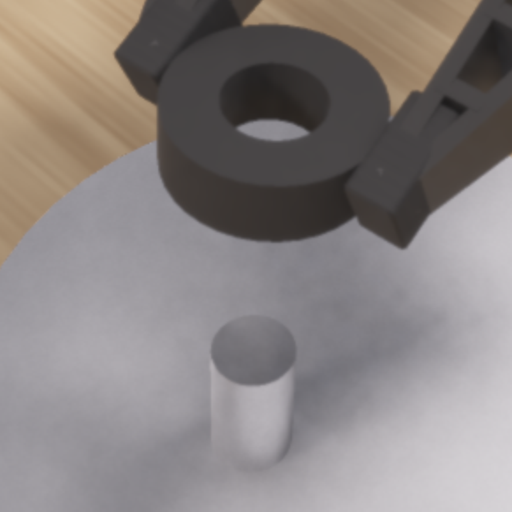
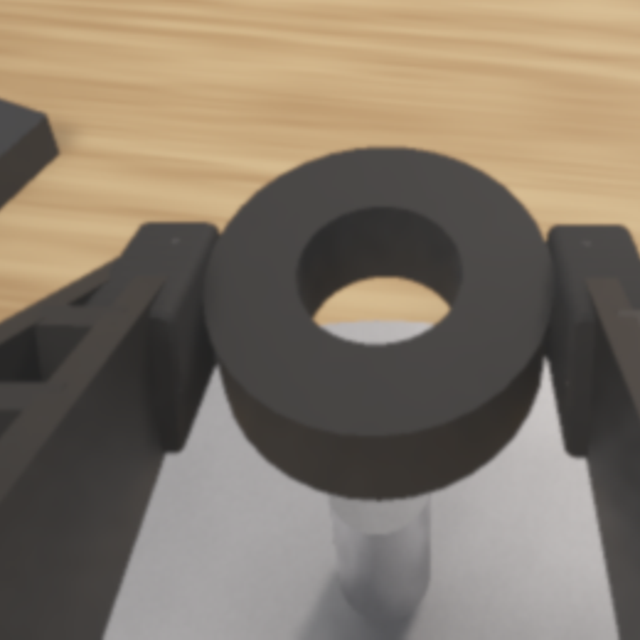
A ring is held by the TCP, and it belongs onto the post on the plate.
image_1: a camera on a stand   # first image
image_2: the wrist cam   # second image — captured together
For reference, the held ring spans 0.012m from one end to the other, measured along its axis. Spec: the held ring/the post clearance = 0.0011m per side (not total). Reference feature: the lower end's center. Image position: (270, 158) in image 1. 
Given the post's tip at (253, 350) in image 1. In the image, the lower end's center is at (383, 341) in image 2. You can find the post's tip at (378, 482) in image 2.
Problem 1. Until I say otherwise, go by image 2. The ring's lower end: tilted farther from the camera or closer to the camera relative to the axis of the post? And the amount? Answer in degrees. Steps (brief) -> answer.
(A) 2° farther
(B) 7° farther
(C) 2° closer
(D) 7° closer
Lower end at (383, 341)
10 mm back along its center line: (380, 283)
If it were straight, that would be at (380, 280)
The difference has a component of 3.5 px closer to the camera
At about 7.96 px/mm, that's 3.5 / 7.96 = 0.4 mm
Its upper end leans asin(0.4 / 10) = 2° that way, so its lower end points farther from the camera
=> A
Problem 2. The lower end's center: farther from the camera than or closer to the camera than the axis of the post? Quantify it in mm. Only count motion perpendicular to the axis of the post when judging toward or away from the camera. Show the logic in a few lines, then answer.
Image 2: lower end at (383, 341), post at (378, 482)
Image 1: lower end at (270, 158), post at (253, 350)
Let g be the gap along the axis, d the offset away from image 2's camera, and s the offset to the right in image 2
s ≈ 1.7 mm
In image 2 it looks 13.6 mm out along the axis: 0.48 g + 0.88 d - 0.01 s = 13.6
In image 1 it looks 28.7 mm out along the axis: 0.57 g - 0.7 d + 0.42 s = 28.7
Solving: g = 40.8 mm, d = -6.8 mm
=> closer, 6.8 mm
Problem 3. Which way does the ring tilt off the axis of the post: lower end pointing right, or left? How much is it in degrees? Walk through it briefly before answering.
Lower end at (383, 341)
10 mm back along its center line: (380, 283)
If it were straight, that would be at (380, 280)
The difference has a component of 0.5 px left
At about 10.0 px/mm, that's 0.5 / 10.0 = 0.0 mm
Its upper end leans asin(0.0 / 10) = 0° that way
=> 0°
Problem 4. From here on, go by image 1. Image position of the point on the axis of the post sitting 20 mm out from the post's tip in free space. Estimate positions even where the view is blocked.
(255, 276)
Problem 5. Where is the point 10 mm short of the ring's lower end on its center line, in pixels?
(274, 111)
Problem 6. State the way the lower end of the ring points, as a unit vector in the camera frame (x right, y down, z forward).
[-0.10, 0.74, 0.67]
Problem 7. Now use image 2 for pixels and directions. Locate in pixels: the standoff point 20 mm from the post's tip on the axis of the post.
(372, 398)
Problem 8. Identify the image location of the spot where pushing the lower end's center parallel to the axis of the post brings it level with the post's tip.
(393, 528)
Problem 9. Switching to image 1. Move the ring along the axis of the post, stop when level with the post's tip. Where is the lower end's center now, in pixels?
(265, 318)
